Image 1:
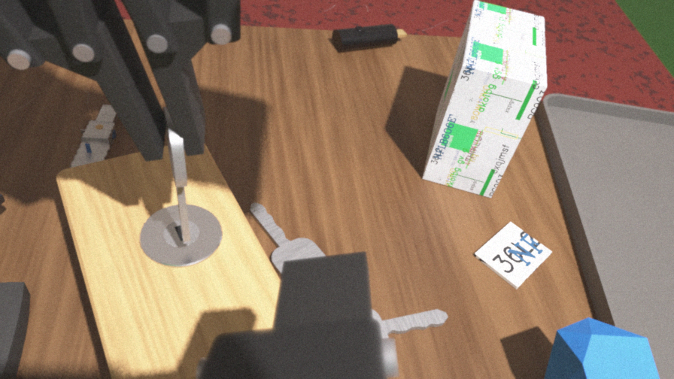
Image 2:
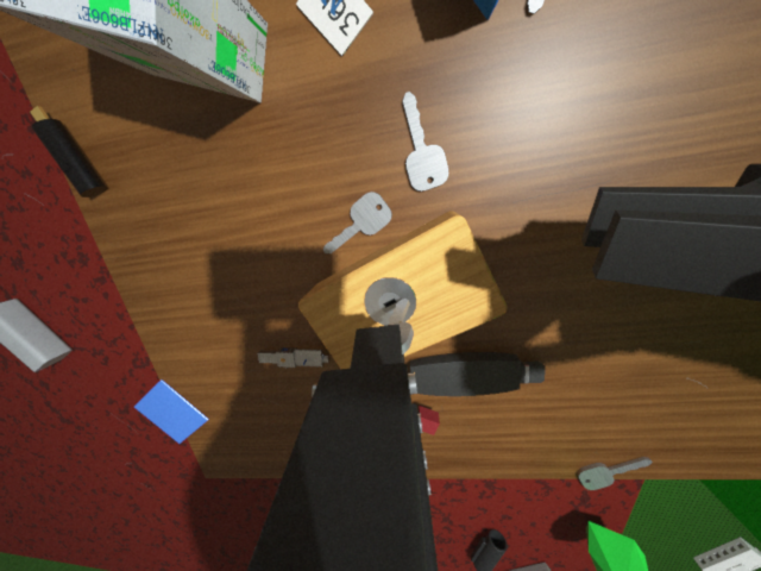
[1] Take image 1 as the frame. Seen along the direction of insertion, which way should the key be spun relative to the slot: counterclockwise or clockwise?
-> It should be spun counterclockwise.
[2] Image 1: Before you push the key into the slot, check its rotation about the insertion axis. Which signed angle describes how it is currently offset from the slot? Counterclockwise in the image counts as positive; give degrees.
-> -10°
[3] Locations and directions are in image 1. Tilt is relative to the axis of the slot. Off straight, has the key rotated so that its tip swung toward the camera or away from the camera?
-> Toward the camera
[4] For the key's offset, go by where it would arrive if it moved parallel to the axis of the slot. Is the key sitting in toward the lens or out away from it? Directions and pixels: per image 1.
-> in
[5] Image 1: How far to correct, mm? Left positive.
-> 1.5 mm
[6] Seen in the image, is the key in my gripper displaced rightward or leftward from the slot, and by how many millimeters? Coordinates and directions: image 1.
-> Rightward, 1.5 mm
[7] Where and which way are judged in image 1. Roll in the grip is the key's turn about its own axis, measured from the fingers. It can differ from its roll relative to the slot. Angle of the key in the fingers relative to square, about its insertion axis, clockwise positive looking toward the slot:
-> -14°
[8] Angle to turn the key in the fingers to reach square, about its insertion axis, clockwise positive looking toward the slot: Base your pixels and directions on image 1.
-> +14°
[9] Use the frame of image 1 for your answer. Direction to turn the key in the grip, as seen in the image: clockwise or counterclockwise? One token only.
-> clockwise
